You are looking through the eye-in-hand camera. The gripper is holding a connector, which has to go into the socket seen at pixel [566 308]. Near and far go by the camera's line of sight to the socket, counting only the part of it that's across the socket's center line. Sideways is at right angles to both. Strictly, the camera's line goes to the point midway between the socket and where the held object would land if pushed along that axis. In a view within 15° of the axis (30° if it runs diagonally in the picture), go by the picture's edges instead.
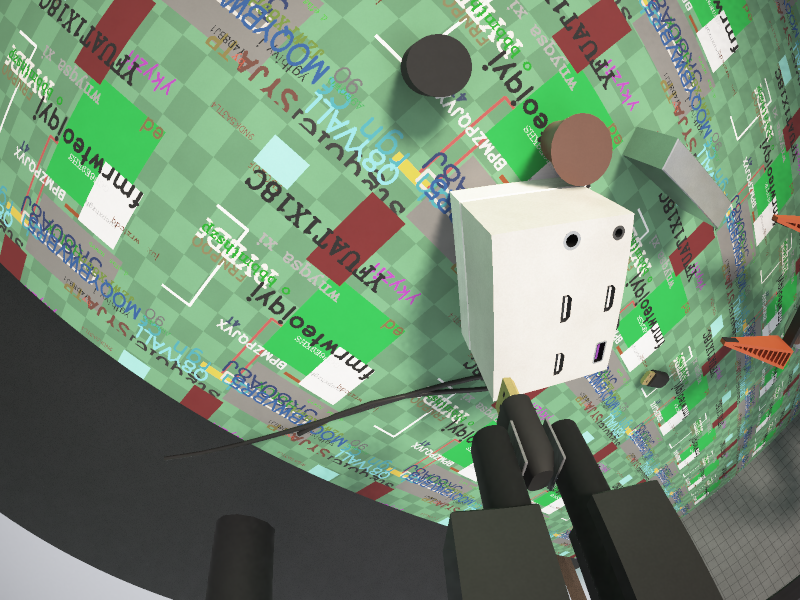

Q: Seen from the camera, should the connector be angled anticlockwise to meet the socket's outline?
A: Yes

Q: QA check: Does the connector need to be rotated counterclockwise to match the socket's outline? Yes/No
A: Yes

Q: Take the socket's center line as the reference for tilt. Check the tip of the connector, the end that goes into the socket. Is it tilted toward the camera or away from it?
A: Away from it

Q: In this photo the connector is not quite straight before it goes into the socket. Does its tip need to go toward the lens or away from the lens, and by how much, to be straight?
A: Toward the lens, 1.7°

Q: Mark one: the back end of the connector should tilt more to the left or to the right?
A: right

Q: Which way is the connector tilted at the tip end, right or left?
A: Right

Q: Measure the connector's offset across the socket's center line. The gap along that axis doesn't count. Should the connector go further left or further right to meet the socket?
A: right
